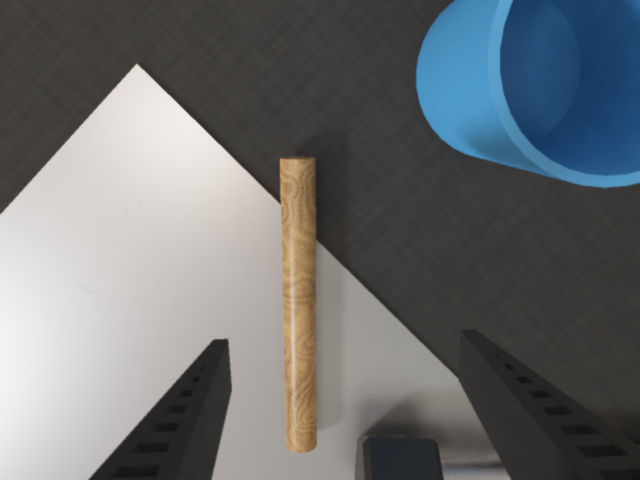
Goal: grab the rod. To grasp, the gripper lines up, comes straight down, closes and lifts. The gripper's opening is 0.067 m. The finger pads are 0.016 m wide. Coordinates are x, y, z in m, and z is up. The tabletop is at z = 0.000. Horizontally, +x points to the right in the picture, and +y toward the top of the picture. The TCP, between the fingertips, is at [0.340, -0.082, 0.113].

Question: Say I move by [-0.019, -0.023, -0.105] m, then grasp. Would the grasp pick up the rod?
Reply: Yes

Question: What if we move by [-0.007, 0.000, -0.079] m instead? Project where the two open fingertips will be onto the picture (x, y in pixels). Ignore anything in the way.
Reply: [238, 279] and [391, 274]

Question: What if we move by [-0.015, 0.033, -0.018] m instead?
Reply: [184, 240] and [401, 233]

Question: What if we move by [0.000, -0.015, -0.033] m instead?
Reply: [244, 361] and [430, 353]

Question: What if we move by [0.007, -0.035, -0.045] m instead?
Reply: [268, 392] and [439, 385]
